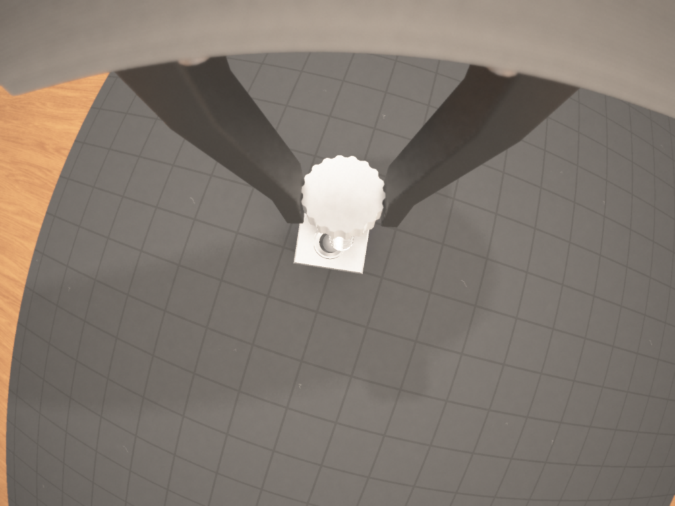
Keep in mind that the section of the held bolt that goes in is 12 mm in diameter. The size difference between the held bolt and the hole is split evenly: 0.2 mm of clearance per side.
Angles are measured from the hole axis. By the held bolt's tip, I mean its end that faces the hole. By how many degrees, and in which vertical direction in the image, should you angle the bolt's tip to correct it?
16° up
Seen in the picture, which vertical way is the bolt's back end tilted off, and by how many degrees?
Up, 16°
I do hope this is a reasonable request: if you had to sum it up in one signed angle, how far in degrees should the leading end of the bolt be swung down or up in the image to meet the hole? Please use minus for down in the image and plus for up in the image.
+16°
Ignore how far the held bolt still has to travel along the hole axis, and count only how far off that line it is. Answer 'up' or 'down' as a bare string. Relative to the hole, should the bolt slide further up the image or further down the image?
down
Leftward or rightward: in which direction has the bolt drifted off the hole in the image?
Rightward
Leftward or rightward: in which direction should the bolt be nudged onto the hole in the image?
Leftward
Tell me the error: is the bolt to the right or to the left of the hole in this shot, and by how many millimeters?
To the right, 7 millimeters
